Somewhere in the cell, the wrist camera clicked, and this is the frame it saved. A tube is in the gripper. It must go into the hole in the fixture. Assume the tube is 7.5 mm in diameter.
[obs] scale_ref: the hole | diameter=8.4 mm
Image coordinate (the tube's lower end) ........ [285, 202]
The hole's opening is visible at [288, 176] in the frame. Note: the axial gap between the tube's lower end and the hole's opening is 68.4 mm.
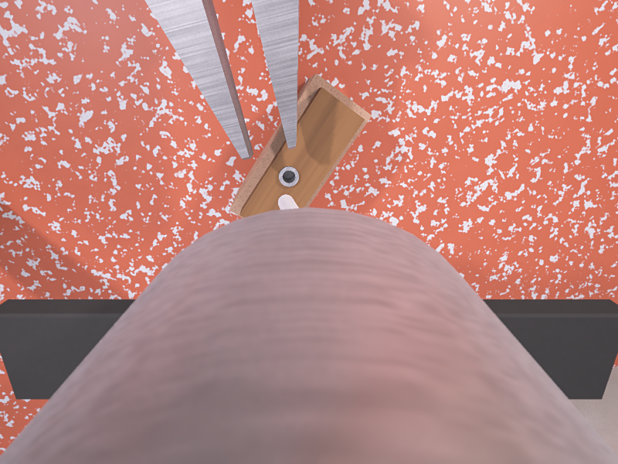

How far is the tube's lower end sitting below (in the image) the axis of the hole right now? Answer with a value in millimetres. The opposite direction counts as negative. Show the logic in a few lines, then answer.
Leading end at [285, 202], hole at [288, 176]
Gap along the axis ≈ 68.4 mm
Pushed straight in, it lands at [283, 175]
Its miss has a component of 1.7 px up in the image
Scale that way ≈ 1.52 px/mm
Offset = 1.7 / 1.52 = 1.1 mm
Answer: -1.1
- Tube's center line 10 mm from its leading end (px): [288, 208]
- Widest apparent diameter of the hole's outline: 13 px
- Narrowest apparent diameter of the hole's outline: 13 px
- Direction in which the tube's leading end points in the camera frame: [-0.20, -0.33, 0.92]
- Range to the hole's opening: 24.2 cm
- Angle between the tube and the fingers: 12°
